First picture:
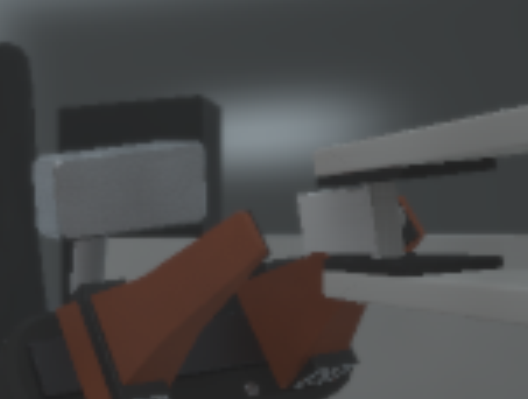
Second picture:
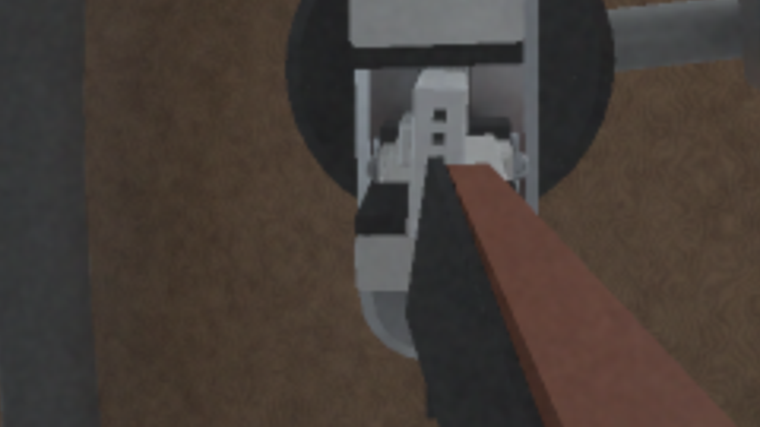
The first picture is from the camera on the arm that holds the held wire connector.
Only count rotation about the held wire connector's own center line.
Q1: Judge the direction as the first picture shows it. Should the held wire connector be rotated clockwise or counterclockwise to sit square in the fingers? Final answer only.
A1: clockwise
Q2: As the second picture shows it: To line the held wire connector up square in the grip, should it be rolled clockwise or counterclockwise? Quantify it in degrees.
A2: counterclockwise, 4 degrees
